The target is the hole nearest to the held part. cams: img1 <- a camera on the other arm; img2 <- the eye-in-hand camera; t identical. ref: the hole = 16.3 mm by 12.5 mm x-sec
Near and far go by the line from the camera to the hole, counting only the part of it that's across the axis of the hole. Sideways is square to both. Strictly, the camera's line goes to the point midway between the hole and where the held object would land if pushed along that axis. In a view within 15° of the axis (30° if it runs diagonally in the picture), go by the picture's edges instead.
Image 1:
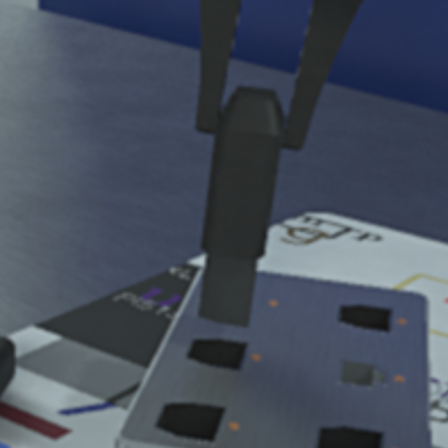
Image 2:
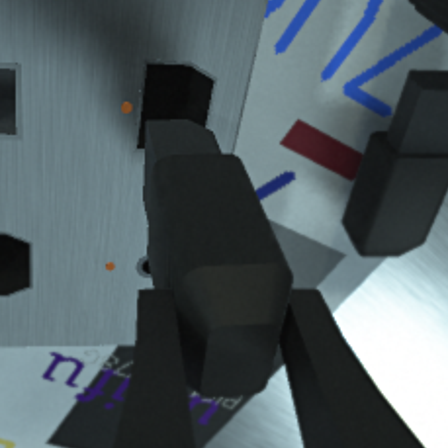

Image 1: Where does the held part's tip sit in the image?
[224, 312]
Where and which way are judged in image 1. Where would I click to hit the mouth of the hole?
[216, 352]
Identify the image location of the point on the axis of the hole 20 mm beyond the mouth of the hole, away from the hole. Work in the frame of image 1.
[225, 270]
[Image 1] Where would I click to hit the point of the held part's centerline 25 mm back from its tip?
[239, 207]
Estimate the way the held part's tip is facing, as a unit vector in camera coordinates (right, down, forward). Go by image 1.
[-0.09, 0.89, 0.45]
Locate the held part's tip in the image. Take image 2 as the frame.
[176, 159]
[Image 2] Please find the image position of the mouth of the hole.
[175, 109]
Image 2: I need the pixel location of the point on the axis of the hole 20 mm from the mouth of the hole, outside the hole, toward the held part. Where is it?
[197, 163]
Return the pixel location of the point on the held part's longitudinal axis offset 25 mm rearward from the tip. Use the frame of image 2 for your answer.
[201, 241]
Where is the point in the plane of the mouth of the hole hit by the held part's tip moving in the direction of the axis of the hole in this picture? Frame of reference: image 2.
[169, 139]
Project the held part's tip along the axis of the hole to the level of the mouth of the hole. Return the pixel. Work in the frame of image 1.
[221, 342]
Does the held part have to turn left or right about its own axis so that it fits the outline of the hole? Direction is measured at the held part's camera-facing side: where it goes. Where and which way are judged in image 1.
Left
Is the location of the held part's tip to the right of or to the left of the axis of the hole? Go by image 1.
Right
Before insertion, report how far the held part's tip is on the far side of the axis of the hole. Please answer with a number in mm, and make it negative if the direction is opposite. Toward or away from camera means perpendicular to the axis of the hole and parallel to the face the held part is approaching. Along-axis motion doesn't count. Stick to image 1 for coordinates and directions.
6.0
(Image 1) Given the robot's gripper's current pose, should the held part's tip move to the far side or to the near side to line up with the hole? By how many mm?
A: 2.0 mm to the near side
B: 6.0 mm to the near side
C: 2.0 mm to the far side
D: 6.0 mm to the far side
B
